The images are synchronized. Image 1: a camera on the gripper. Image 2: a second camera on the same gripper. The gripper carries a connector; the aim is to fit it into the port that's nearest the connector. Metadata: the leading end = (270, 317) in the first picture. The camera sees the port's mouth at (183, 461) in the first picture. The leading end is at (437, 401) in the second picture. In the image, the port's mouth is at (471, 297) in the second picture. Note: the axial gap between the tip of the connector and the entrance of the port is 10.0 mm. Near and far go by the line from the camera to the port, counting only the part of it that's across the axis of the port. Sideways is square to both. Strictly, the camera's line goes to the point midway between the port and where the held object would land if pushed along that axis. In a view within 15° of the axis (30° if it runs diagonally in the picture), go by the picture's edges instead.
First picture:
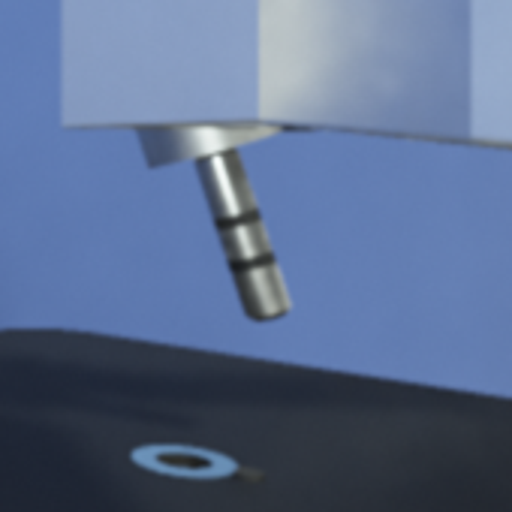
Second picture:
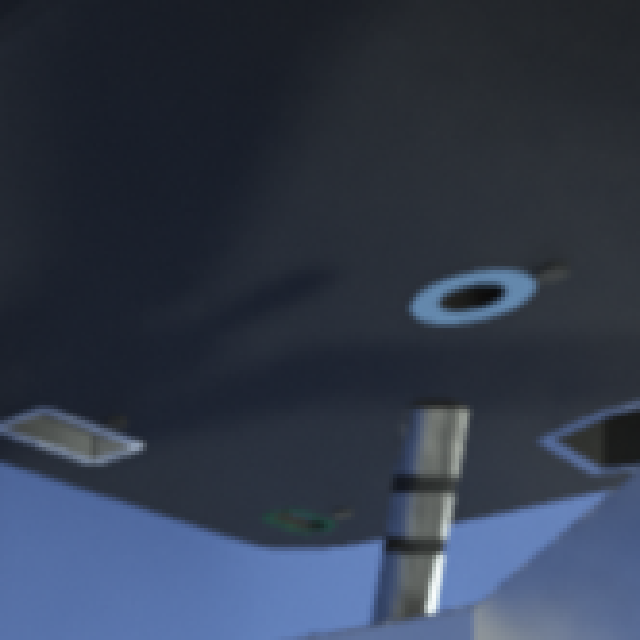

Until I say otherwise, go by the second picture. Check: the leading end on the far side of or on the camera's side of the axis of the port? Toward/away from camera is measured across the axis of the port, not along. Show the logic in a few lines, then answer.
The second picture: leading end at (437, 401), port at (471, 297)
The first picture: leading end at (270, 317), port at (183, 461)
Let g be the gap along the axis, d the offset away from the second picture's camera, and s the offset to the right in the second picture
s ≈ -1.9 mm
In the second picture it looks 5.3 mm out along the axis: 0.92 g + 0.39 d = 5.3
In the first picture it looks 6.4 mm across the axis (right is positive): -0.77 d + 0.64 s = 6.4
Solving: g = 10.0 mm, d = -9.9 mm
Answer: Camera's side

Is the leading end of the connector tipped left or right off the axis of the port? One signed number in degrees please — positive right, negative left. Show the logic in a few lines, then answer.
Leading end at (437, 401)
10 mm back along its center line: (408, 576)
If it were straight, that would be at (437, 571)
The difference has a component of 30.3 px left
At about 18.32 px/mm, that's 30.3 / 18.32 = 1.7 mm
Its tail end leans asin(1.7 / 10) = 10° that way, so its leading end points right
Answer: 10

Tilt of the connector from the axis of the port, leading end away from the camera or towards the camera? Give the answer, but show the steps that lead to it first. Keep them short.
If it were straight, the connector would be seen about 70° from end-on
It's seen about 85° from end-on
Its tail end leans 85 - 70 = 15° away from the camera, so its leading end points towards the camera
Answer: Towards
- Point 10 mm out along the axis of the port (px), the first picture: (183, 327)
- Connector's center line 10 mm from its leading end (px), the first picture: (229, 197)
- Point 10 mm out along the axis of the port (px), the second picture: (471, 450)
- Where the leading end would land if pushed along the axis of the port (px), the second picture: (437, 231)
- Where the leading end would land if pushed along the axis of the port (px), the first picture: (270, 441)

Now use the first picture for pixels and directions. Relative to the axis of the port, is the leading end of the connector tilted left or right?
Right

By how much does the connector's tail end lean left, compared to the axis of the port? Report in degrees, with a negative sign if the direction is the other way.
17
